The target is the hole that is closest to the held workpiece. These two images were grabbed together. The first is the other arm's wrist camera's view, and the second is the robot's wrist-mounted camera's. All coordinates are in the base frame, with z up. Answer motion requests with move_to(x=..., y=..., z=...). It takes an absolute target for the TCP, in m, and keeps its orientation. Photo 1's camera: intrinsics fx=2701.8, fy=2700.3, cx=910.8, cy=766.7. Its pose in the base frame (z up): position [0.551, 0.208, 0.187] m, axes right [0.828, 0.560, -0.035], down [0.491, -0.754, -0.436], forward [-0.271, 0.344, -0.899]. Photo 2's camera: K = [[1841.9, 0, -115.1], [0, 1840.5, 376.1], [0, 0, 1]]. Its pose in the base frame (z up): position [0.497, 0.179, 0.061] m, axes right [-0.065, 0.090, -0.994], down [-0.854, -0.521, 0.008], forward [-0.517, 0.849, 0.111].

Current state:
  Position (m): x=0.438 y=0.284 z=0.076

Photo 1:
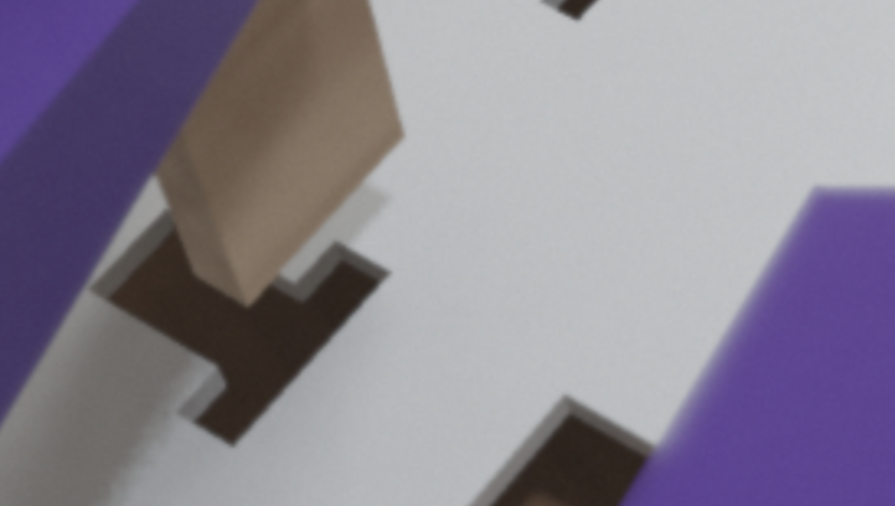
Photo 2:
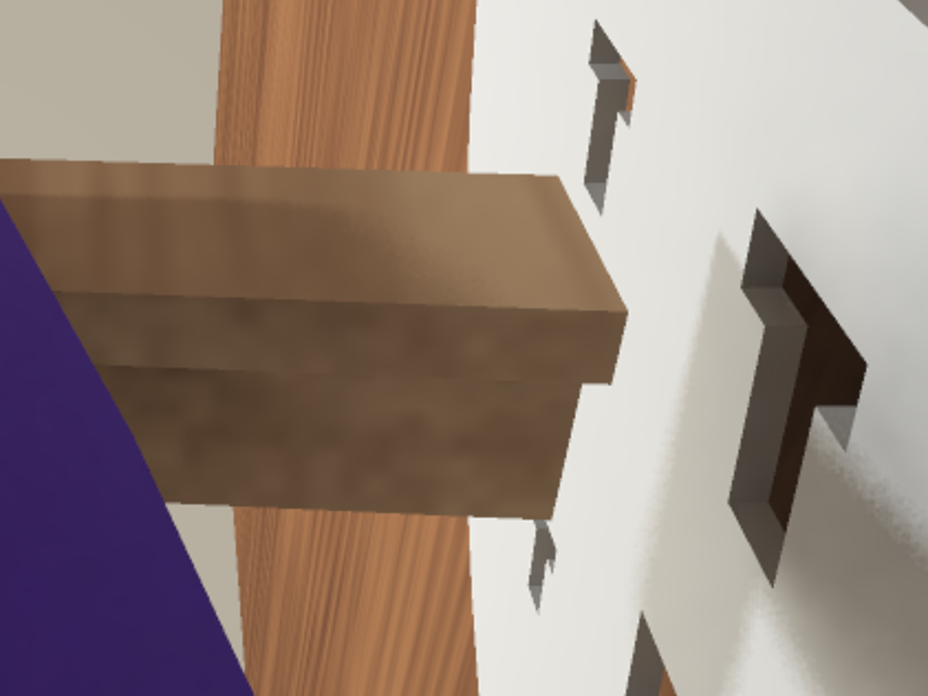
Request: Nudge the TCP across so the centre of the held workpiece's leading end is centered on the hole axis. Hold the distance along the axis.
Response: move_to(x=0.438, y=0.279, z=0.076)
